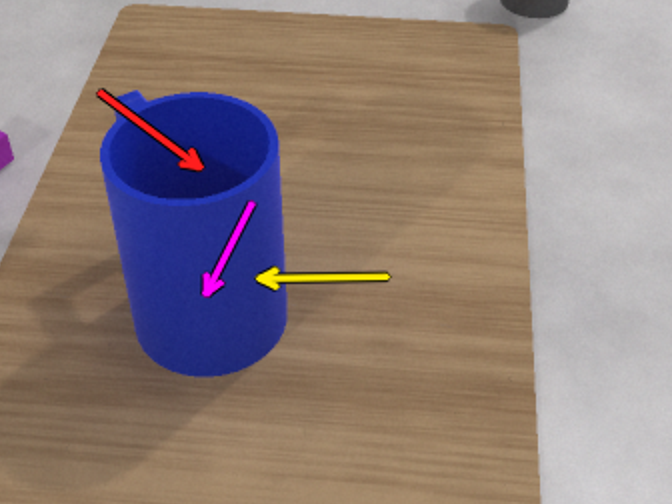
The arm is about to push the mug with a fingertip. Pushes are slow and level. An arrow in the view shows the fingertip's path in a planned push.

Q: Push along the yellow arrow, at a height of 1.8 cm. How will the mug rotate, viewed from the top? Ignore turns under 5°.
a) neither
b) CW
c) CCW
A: a
